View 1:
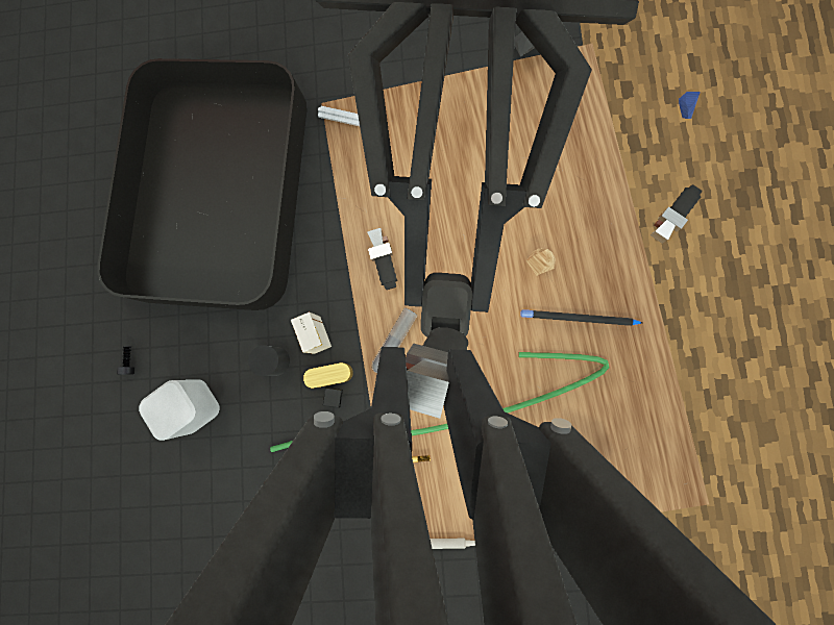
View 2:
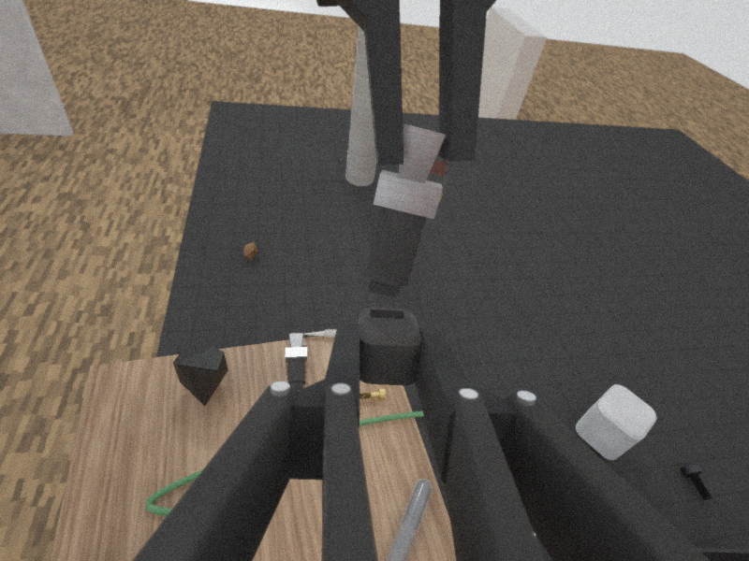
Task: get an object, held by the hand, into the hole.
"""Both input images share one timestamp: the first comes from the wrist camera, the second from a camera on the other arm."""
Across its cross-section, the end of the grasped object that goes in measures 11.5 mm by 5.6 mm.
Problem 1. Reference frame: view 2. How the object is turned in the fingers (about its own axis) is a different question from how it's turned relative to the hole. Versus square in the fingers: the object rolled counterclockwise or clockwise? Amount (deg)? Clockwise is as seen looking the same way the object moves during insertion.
Clockwise, 8°

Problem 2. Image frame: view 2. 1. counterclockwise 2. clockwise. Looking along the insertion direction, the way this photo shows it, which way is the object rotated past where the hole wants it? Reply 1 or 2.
2

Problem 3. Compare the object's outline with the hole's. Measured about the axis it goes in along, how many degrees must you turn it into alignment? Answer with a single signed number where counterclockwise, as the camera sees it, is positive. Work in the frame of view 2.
+8 degrees

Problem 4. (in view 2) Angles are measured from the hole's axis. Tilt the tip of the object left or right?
Right

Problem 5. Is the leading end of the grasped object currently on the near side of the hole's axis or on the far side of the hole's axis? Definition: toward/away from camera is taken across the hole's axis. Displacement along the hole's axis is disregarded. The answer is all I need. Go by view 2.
Far side

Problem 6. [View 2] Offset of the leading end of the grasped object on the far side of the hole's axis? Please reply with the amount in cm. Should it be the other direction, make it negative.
0.14
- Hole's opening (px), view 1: (445, 325)
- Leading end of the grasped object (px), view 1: (450, 335)
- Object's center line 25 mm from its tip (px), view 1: (441, 355)
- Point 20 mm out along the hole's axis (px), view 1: (445, 340)
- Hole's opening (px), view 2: (387, 314)
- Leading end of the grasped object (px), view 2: (382, 292)
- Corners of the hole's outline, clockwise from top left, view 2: (370, 309), (403, 310), (405, 319), (370, 317)
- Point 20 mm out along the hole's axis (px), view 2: (391, 264)
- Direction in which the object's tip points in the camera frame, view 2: [-0.22, 0.91, 0.36]
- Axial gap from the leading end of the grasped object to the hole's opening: 0.81 cm
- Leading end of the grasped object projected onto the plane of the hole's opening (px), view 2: (381, 311)
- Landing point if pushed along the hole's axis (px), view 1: (450, 329)
